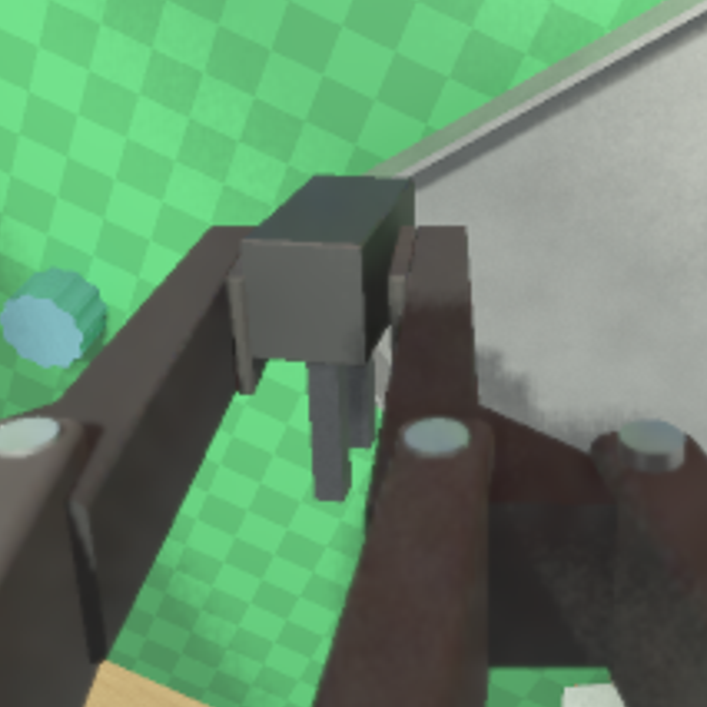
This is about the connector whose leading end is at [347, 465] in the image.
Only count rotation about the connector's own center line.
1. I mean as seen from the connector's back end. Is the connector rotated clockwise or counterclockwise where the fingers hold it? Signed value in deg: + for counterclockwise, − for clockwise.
-9

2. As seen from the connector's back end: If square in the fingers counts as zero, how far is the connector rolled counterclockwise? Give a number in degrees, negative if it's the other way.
-9

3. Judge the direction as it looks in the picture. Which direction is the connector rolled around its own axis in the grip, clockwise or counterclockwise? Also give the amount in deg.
9° clockwise

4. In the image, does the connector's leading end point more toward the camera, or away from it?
away
